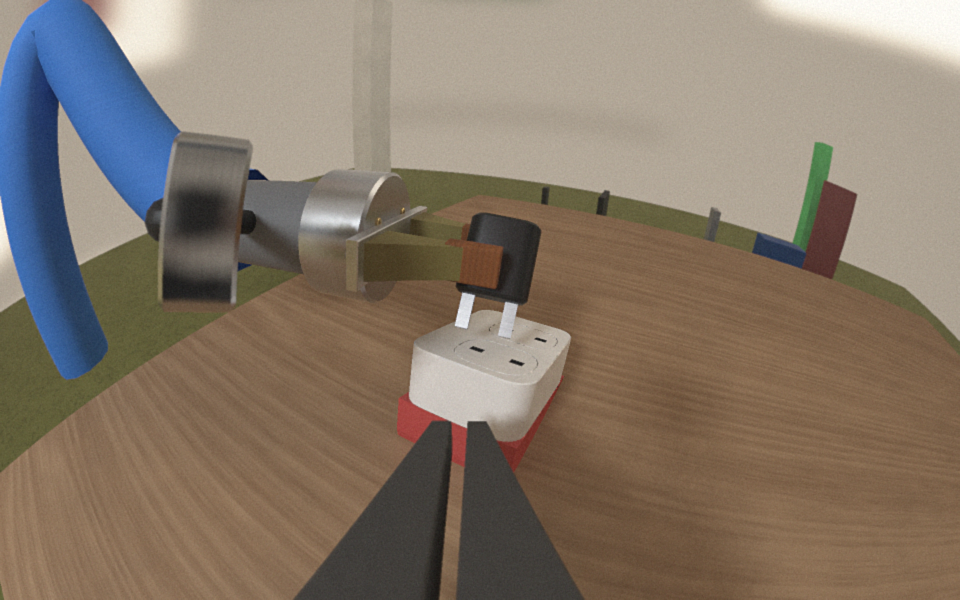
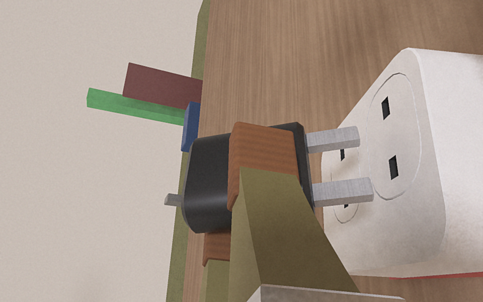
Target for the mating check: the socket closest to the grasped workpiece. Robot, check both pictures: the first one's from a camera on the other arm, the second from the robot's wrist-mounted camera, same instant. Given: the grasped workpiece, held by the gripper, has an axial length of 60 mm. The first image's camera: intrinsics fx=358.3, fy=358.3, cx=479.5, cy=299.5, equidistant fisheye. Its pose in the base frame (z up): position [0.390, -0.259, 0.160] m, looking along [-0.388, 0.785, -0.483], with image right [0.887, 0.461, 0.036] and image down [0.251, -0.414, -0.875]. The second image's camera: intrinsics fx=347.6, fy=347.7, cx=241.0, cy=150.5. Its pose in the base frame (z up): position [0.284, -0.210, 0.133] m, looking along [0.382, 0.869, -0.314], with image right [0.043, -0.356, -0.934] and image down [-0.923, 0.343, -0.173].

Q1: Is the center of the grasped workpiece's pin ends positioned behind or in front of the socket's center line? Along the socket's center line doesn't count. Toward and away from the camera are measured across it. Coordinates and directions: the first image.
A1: Behind
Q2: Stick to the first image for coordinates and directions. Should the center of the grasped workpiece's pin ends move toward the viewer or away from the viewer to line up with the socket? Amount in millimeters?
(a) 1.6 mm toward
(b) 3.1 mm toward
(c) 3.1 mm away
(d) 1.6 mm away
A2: b
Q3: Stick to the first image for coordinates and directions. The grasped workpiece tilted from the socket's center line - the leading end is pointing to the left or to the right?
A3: Left
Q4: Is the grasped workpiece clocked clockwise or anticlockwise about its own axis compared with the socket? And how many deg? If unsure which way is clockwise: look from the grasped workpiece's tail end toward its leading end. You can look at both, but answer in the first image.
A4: 18° anticlockwise
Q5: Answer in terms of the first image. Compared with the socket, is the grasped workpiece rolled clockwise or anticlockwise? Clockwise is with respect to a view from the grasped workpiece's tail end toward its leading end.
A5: Anticlockwise
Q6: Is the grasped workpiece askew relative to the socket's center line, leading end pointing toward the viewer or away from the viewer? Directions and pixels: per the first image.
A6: Toward
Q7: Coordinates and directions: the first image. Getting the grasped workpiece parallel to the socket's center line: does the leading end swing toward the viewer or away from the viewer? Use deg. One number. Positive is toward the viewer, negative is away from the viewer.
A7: -21
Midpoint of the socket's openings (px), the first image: [496, 355]
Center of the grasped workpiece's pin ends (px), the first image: [482, 333]
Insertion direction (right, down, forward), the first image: [-0.16, 0.95, 0.26]
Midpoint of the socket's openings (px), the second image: [389, 136]
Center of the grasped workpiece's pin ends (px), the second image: [365, 160]
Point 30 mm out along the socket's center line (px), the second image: [302, 129]
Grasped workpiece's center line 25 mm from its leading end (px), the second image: [288, 171]
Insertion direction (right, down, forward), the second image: [0.99, 0.08, 0.07]
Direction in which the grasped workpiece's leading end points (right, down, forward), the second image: [0.96, -0.15, -0.23]
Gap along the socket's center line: 9.5 mm
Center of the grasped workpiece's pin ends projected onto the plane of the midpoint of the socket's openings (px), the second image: [393, 162]
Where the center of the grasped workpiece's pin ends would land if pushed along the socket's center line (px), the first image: [479, 350]
